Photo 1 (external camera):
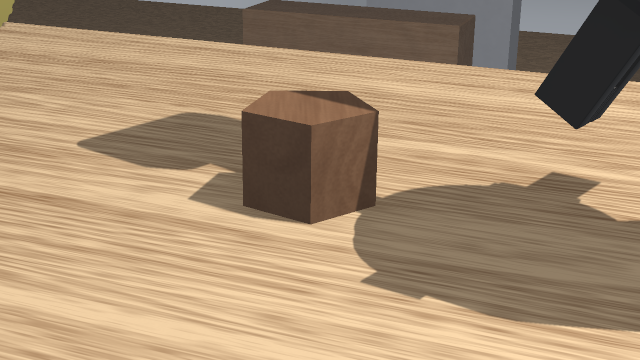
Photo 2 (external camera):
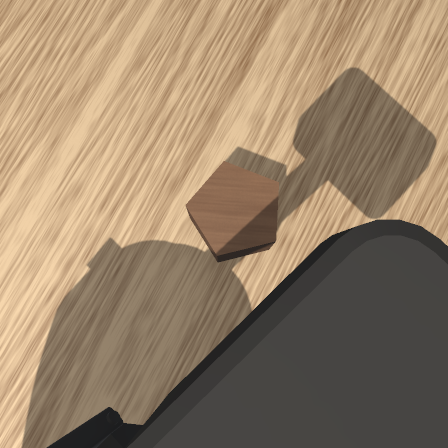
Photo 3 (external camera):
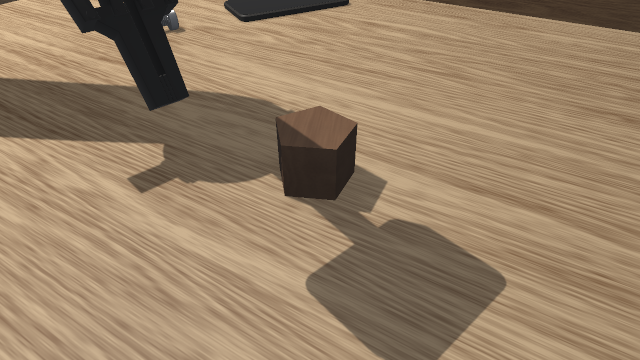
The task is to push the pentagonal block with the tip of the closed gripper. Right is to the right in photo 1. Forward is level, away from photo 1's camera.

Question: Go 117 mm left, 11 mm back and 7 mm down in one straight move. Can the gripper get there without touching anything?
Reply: No
